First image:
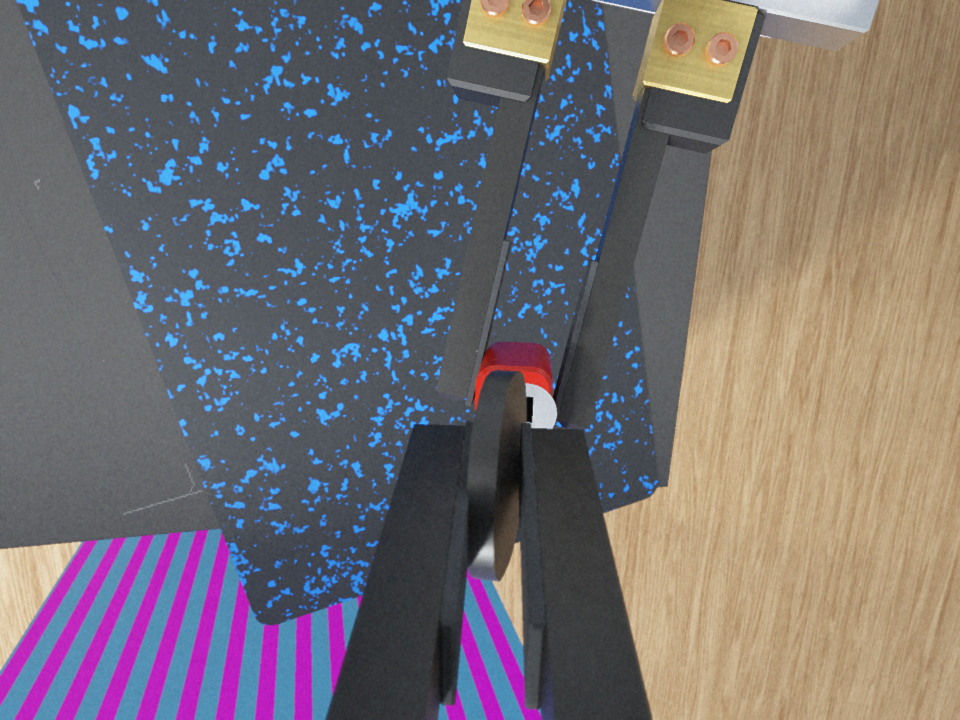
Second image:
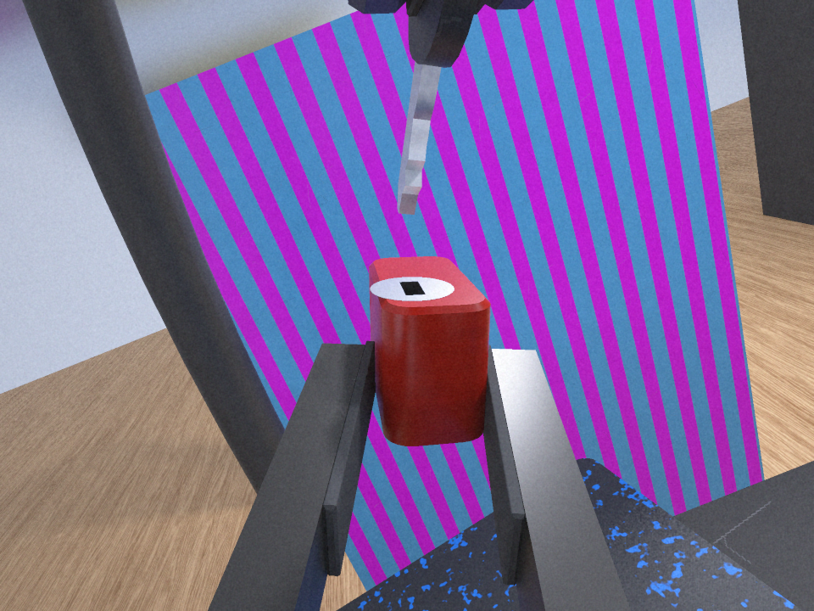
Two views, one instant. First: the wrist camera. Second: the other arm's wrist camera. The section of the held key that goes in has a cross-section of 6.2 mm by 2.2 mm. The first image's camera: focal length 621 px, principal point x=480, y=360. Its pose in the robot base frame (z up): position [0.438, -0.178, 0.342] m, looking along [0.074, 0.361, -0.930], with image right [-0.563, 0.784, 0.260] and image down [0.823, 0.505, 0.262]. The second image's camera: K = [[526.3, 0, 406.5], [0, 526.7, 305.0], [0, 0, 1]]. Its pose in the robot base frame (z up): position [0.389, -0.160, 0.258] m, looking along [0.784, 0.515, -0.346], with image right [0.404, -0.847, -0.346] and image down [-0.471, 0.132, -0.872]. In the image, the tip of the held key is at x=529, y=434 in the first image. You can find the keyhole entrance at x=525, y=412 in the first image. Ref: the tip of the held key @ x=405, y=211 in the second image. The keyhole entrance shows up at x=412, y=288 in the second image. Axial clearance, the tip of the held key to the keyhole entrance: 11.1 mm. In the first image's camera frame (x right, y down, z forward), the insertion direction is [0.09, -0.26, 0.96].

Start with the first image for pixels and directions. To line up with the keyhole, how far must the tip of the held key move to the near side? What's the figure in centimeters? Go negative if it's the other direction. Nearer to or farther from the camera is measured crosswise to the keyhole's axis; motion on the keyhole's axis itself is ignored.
0.01
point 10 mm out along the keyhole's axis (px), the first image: x=524, y=431
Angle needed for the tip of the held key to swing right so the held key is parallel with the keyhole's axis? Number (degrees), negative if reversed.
-6.5
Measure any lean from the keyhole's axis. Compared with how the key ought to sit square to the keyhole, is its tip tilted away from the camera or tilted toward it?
Away from the camera
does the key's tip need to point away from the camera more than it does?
no
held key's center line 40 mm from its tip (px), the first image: x=488, y=484
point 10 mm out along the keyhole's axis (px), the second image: x=412, y=219
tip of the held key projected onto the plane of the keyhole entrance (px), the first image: x=530, y=413
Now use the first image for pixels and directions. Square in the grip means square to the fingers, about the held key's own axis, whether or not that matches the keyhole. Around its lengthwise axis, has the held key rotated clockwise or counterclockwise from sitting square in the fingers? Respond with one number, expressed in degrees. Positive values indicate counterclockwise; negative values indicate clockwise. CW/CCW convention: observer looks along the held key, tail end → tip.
-1.7
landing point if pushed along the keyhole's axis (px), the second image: x=405, y=288
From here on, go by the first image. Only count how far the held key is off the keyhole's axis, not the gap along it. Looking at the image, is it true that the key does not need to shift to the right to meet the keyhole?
Yes
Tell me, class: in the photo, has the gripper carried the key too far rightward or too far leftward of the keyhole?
It has carried it too far rightward.
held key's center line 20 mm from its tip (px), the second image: x=429, y=54
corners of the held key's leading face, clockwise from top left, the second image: x=397, y=208, x=412, y=209, x=414, y=214, x=398, y=213
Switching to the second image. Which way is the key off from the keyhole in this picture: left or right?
left
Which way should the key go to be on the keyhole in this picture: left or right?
right
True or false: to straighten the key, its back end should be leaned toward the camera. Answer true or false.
false
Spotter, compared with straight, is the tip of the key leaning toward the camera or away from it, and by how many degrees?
Away from the camera, 12.4°
